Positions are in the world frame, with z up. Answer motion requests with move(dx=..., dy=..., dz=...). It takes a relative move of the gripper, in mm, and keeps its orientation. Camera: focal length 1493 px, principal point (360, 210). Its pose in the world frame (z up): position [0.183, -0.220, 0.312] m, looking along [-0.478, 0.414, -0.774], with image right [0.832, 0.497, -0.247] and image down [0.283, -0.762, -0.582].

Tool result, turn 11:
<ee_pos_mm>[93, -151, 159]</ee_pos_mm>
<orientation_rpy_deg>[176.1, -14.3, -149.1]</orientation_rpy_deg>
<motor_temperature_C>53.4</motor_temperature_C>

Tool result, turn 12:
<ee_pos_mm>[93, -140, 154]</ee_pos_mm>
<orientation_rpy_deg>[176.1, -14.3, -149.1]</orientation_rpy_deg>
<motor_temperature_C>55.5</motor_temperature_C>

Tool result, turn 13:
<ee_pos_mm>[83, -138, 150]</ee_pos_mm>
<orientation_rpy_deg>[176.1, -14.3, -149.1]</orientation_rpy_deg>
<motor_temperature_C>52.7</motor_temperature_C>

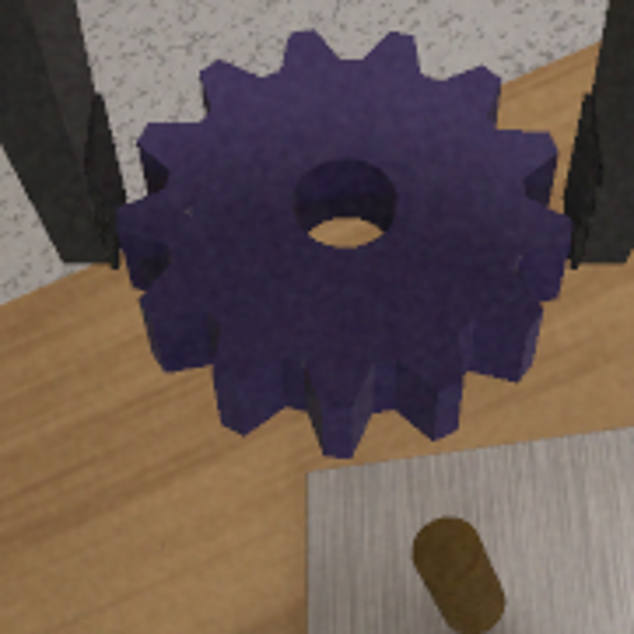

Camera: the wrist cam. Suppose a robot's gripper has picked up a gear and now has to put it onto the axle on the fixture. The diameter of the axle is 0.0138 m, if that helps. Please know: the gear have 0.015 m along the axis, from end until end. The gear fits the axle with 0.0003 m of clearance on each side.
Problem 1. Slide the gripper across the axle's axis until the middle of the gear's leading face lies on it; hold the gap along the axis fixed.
move(dx=-3, dy=-5, dz=0)

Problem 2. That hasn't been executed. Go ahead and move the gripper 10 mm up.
move(dx=0, dy=0, dz=10)

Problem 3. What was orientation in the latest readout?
[176.1, -14.3, -149.1]
